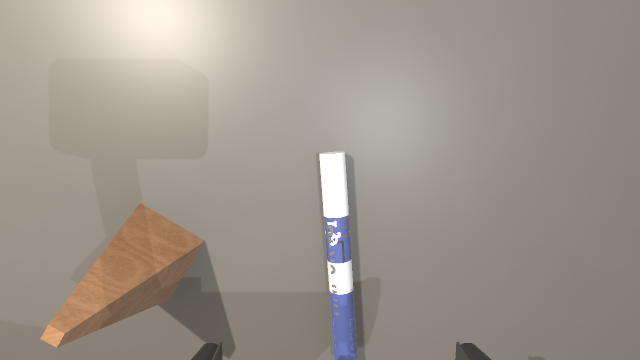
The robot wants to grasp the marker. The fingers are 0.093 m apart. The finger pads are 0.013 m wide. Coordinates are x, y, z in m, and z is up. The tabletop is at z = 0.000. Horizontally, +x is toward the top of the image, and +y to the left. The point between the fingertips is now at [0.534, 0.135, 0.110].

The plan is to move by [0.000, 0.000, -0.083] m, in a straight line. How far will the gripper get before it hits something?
All the way
